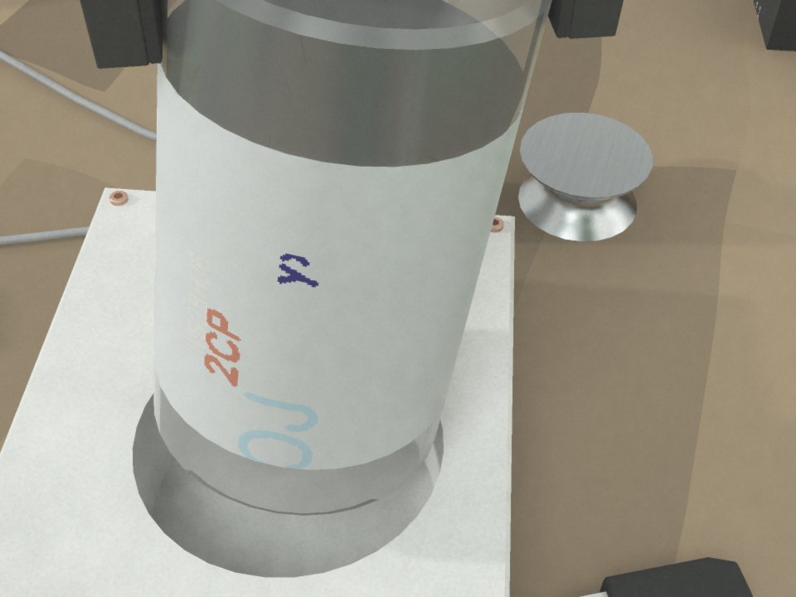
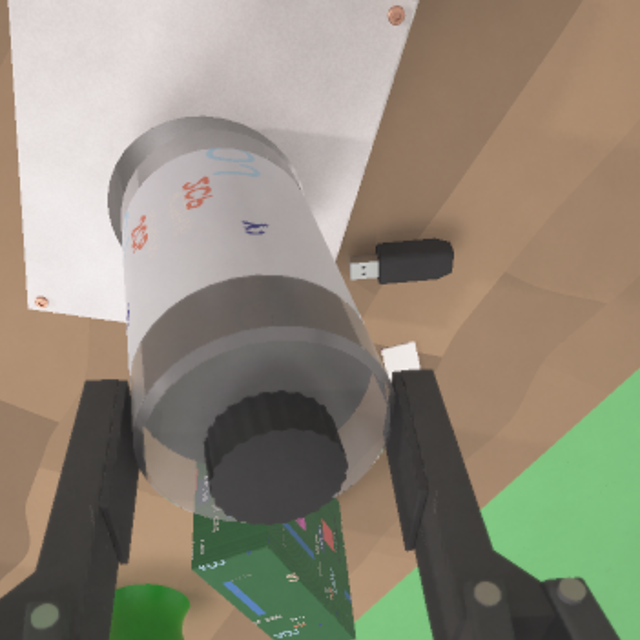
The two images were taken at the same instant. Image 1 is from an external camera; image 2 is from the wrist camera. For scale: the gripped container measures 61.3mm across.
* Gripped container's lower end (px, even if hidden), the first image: (297, 405)
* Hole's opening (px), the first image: (289, 438)
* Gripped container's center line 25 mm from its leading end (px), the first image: (309, 322)
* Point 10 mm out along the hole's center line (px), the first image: (286, 411)
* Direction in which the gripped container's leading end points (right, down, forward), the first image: [-0.15, 0.74, 0.66]
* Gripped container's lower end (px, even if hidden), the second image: (214, 220)
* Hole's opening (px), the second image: (208, 215)
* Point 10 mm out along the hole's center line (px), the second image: (207, 230)
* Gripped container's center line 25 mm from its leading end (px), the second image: (223, 258)
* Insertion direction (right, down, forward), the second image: [-0.07, -0.75, 0.66]
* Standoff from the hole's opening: 8 mm
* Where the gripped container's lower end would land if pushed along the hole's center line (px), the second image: (214, 208)
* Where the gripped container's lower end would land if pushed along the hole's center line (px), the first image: (299, 428)

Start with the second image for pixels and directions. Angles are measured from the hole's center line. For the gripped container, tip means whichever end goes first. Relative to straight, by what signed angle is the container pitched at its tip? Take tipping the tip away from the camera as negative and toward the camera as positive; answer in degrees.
-5°

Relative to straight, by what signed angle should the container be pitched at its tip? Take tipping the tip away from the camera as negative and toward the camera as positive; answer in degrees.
+5°

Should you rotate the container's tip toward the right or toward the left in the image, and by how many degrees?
Toward the right, 8°

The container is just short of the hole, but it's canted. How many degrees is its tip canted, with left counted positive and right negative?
+8°

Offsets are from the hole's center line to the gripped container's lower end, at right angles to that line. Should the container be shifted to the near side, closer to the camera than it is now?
No

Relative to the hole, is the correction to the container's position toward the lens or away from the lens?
Away from the lens
